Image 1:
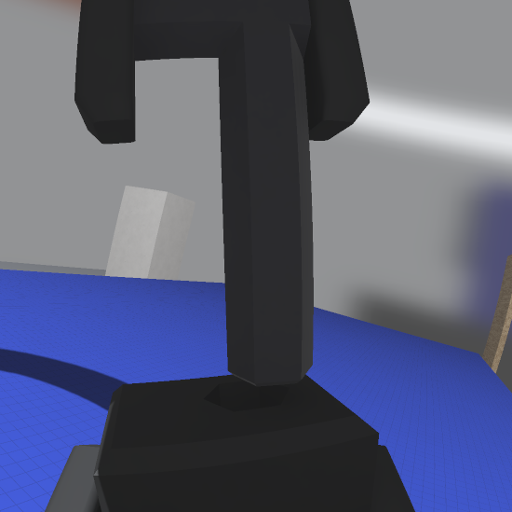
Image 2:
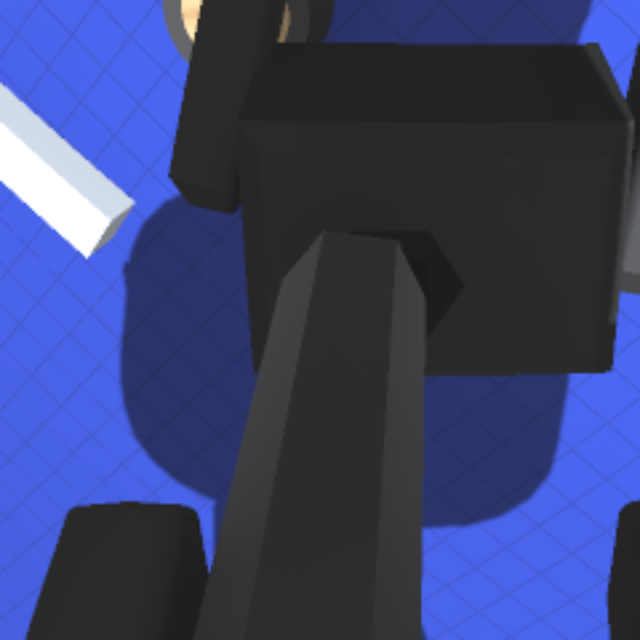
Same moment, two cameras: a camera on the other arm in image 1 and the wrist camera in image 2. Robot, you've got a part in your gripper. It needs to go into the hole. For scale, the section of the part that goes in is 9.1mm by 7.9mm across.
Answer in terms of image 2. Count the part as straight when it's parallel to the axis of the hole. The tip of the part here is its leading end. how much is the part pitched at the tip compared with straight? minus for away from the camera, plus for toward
-2°

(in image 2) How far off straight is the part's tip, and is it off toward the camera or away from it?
2°, away from the camera

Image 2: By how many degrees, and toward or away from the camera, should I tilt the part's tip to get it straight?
2 degrees, toward the camera.

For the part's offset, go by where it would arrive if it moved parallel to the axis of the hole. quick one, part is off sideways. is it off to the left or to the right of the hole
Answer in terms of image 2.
to the left

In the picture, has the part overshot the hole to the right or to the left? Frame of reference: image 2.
It has overshot to the left.

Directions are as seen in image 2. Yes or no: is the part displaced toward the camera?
Yes

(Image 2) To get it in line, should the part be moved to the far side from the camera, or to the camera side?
To the far side from the camera, 1.5 mm.

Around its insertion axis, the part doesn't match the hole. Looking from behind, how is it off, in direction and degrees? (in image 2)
Clockwise by 7°

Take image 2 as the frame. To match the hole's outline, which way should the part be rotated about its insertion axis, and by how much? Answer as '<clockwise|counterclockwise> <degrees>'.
counterclockwise 7
